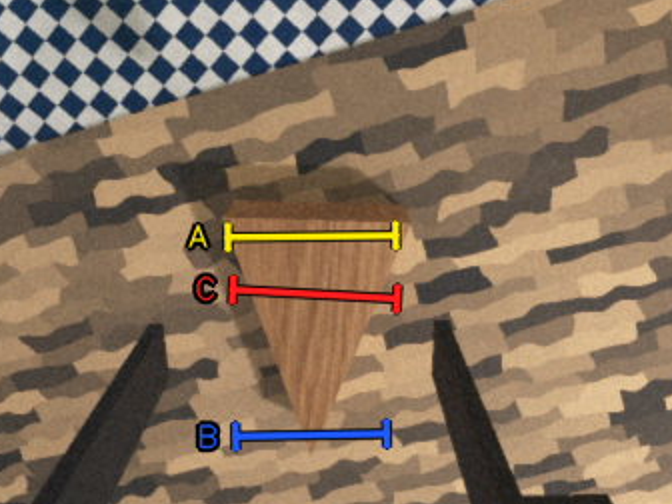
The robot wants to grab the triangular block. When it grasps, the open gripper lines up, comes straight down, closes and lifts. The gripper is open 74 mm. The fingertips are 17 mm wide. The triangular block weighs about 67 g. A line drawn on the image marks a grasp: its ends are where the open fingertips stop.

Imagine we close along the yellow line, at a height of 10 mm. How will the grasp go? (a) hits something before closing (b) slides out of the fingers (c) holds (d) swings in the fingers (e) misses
a
